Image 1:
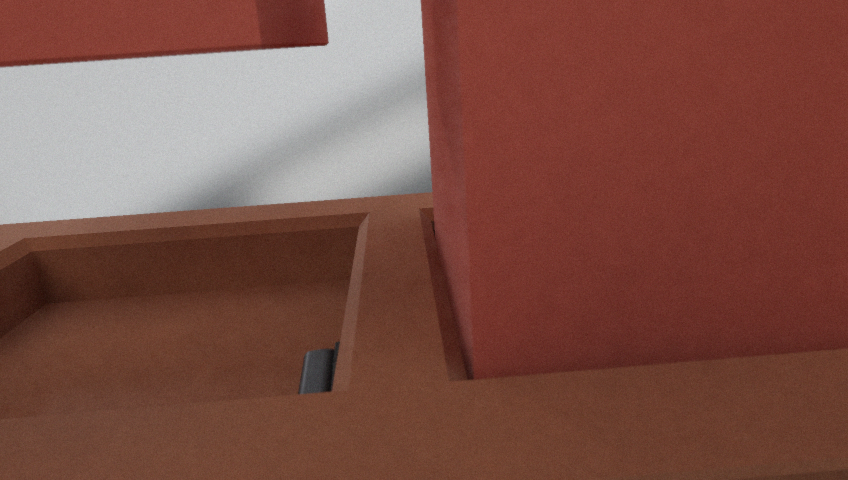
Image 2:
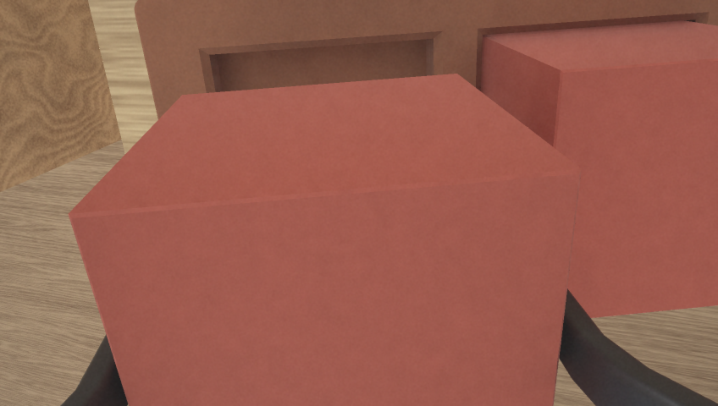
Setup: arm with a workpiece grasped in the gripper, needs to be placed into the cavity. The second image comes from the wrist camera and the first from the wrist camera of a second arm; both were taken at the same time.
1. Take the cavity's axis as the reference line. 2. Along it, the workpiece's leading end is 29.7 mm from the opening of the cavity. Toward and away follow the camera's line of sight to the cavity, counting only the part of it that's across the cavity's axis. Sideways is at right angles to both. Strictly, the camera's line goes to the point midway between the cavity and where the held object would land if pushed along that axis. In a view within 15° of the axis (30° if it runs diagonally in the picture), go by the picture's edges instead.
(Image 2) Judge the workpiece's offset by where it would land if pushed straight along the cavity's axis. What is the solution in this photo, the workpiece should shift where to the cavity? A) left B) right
B

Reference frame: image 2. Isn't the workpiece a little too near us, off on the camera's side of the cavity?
No
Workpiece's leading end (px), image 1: (63, 63)
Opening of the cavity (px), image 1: (131, 288)
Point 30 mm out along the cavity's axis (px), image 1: (81, 59)
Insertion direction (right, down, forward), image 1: [0.06, 0.95, 0.30]
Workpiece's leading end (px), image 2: (332, 207)
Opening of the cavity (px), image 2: (331, 155)
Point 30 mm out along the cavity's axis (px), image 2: (336, 198)
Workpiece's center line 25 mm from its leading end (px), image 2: (337, 262)
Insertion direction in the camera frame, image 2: [-0.08, -0.41, 0.91]
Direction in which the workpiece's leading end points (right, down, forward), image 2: [-0.08, -0.41, 0.91]
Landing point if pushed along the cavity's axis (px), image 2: (328, 163)
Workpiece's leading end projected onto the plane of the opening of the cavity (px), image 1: (116, 296)
